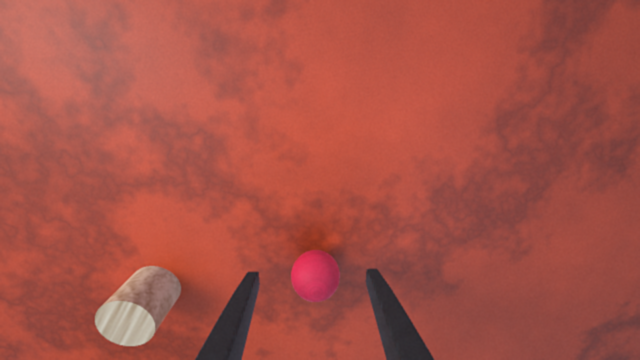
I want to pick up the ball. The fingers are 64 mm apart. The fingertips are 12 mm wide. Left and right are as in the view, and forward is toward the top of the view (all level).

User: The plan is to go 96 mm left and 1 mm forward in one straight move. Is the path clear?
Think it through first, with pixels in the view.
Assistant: Path of the gripper's tip: (313, 276) to (149, 278)
Height above the table: 18 mm to 18 mm
After 16 mm, a finger hits the ball at (339, 275).
Answer: No
